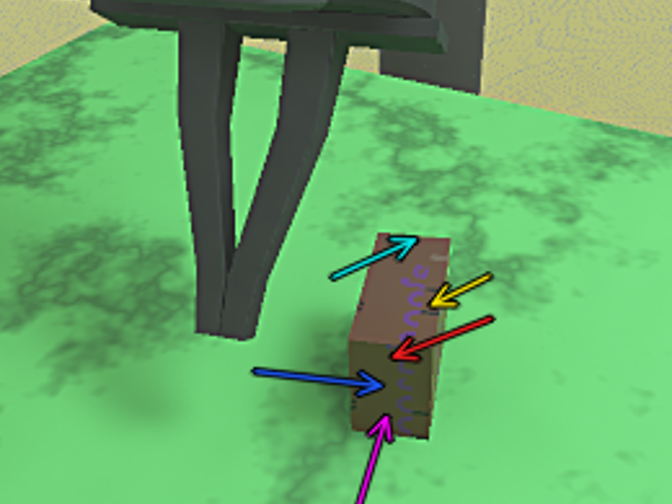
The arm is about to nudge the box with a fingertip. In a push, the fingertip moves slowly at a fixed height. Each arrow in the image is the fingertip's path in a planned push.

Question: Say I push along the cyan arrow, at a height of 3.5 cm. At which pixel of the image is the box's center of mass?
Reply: [402, 332]

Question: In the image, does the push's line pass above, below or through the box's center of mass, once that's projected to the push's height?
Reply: Above it

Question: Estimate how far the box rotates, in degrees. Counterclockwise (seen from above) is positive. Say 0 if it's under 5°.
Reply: -26
